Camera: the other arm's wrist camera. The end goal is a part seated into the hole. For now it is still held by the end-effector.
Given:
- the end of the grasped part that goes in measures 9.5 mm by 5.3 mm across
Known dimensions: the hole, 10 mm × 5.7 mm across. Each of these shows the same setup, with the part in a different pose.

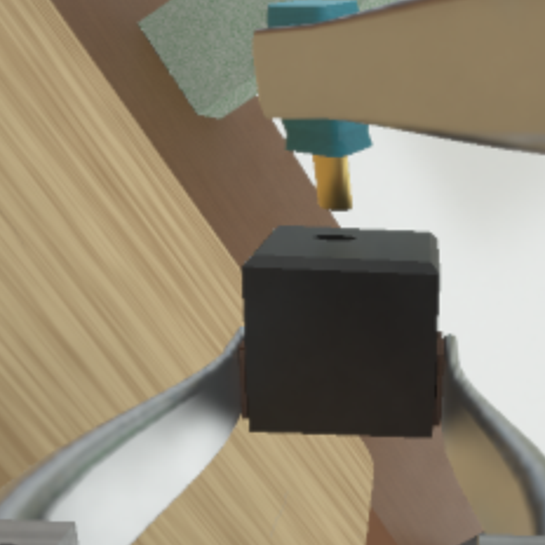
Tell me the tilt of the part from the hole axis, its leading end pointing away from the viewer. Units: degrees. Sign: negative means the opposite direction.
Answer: 8

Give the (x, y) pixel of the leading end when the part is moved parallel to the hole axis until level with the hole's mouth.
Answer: (335,234)

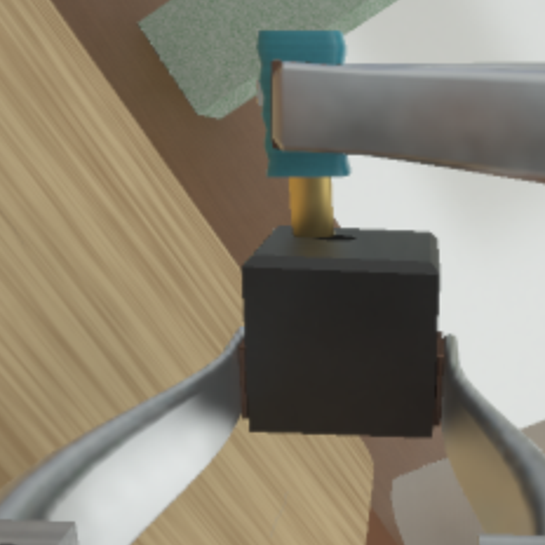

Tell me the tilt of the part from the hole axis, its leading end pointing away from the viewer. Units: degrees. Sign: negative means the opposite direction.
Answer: -1

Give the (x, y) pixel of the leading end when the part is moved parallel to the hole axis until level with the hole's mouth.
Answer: (313,237)

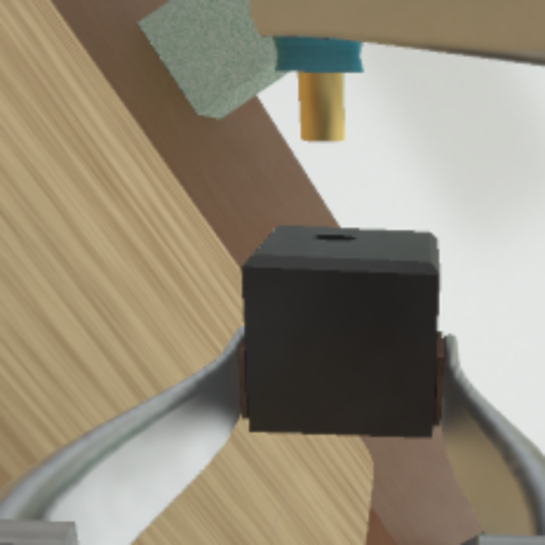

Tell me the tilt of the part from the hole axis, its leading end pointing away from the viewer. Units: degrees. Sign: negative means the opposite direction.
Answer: 0

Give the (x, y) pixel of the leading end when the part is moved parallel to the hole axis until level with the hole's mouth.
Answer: (324,240)

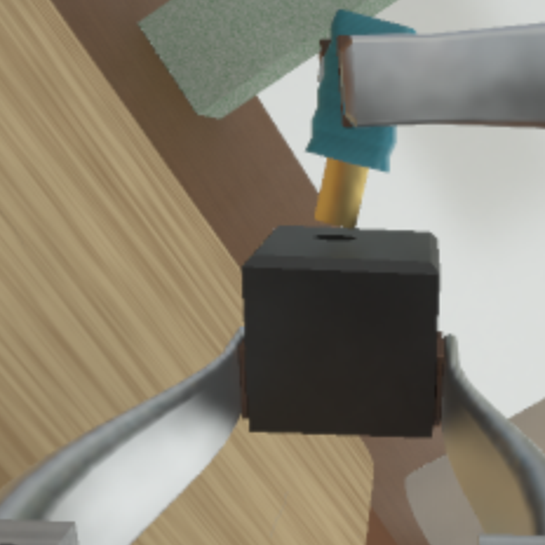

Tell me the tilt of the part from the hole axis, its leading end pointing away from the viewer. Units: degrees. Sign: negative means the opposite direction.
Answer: -5

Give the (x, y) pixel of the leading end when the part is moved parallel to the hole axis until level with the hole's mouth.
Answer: (334,241)

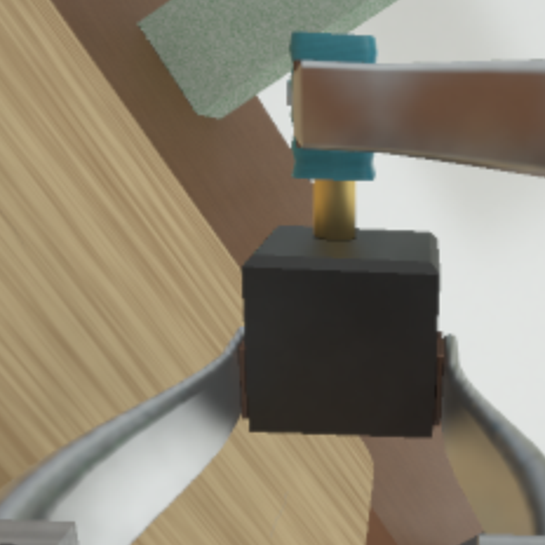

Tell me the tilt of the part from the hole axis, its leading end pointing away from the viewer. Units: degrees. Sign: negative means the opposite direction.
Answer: 0

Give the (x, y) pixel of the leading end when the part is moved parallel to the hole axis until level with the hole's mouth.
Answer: (334,237)

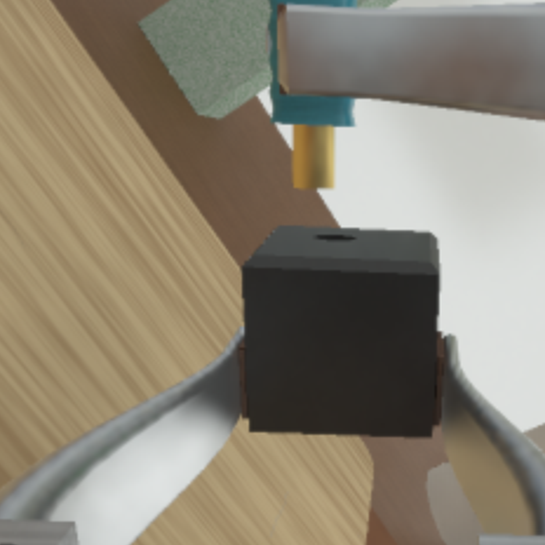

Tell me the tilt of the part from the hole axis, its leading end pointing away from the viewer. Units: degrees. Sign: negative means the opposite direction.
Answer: -4

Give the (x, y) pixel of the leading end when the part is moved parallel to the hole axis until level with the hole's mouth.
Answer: (314,233)

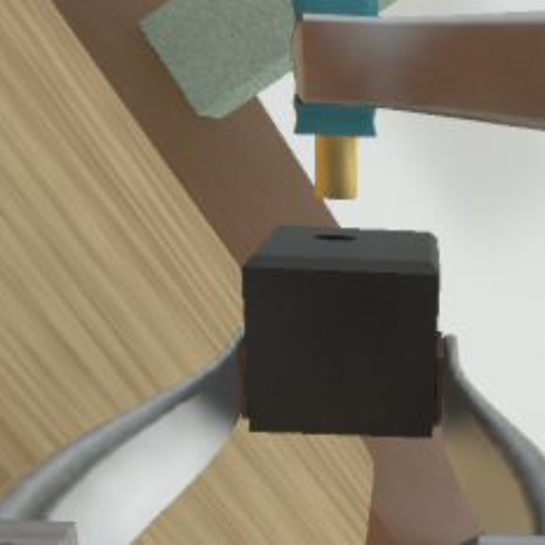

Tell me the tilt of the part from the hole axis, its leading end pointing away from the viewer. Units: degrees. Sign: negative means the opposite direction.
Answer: -2

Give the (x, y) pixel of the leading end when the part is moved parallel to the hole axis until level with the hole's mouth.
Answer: (335,236)

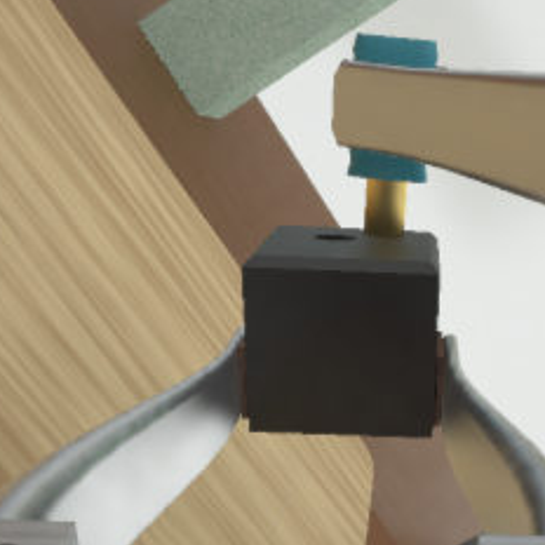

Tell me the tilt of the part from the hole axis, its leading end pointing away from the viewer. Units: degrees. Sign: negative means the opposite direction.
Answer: 2

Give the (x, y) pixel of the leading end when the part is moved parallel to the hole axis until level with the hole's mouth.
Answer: (383,236)
